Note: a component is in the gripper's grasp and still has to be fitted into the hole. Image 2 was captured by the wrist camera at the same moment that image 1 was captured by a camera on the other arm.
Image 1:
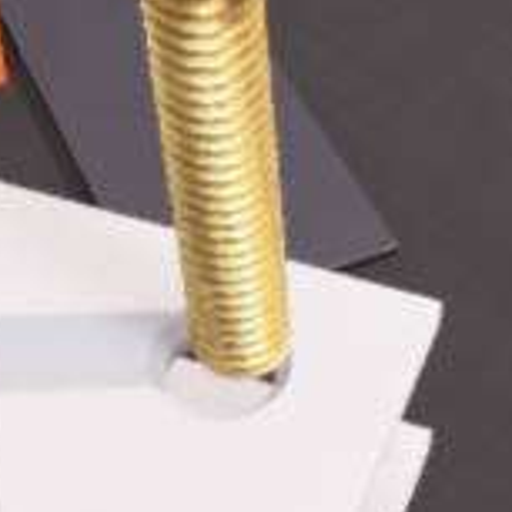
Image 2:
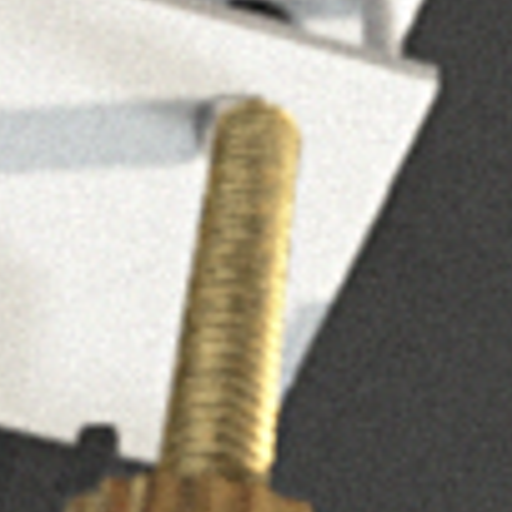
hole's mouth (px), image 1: [219, 361]
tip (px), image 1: [242, 342]
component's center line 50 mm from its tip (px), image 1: [204, 21]
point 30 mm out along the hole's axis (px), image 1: [207, 179]
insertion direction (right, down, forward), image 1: [0.00, 0.70, 0.71]
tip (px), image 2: [257, 131]
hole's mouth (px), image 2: [240, 144]
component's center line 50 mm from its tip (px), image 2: [218, 422]
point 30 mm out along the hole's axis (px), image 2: [225, 298]
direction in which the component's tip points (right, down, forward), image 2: [0.06, -0.62, 0.78]
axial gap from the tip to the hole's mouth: 0.4 mm
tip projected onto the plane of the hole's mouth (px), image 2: [258, 129]
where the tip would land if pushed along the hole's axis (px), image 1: [242, 344]
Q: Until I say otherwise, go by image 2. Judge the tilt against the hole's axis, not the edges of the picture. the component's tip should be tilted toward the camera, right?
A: no
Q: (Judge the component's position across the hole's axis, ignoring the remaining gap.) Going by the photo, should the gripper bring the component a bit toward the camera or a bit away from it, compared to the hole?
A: A bit away from the camera, 2.8 mm.
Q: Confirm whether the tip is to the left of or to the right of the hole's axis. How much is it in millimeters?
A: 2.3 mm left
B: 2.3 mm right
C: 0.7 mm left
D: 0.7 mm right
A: B
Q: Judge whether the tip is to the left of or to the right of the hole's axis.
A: right
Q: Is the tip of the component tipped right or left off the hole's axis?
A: right
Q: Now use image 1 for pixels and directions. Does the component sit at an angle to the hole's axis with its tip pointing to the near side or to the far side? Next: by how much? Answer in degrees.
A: far side, 1.3 degrees
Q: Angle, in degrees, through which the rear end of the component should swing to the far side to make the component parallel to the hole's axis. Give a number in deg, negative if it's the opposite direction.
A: 1.3
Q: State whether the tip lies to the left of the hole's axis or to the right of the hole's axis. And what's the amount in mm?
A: right, 2.8 mm
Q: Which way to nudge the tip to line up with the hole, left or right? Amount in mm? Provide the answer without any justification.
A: left, 2.8 mm
